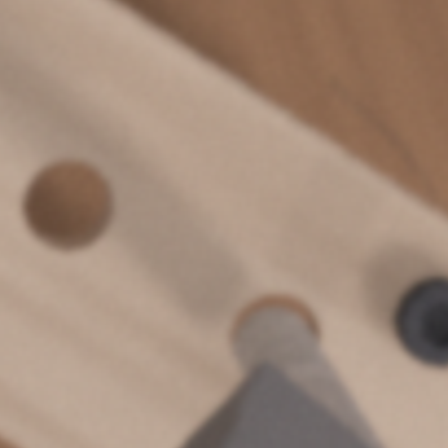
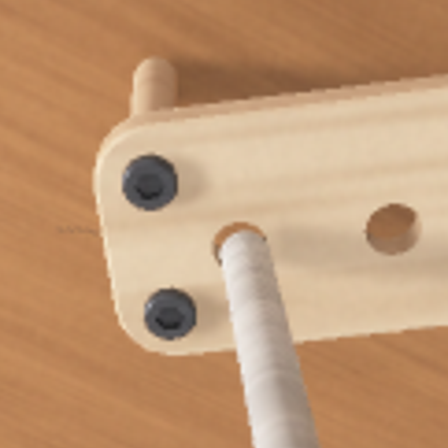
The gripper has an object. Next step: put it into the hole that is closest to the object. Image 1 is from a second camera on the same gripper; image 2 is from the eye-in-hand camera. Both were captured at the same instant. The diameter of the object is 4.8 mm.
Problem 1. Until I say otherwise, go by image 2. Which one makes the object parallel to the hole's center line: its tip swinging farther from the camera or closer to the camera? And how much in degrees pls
closer, 1°

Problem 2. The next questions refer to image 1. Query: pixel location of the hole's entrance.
(275, 338)

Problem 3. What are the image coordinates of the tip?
(273, 346)

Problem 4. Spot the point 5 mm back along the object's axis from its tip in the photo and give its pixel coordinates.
(284, 365)

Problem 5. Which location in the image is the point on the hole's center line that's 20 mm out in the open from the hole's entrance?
(343, 423)

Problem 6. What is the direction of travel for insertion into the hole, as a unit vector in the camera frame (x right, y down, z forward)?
[-0.14, -0.04, 0.99]

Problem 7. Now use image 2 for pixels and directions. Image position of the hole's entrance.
(240, 247)

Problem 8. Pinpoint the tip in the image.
(245, 253)

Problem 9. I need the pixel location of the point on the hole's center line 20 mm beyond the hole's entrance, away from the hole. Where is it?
(248, 349)

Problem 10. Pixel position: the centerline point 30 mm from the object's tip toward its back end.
(280, 415)

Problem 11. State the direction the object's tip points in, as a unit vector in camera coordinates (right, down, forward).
[-0.05, -0.47, 0.88]

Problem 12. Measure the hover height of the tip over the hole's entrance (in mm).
2.1 mm

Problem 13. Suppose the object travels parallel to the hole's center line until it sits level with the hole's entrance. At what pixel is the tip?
(244, 244)

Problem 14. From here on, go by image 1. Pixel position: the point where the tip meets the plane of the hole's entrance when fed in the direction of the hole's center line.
(266, 338)

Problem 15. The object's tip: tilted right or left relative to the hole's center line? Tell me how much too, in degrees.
right, 3°
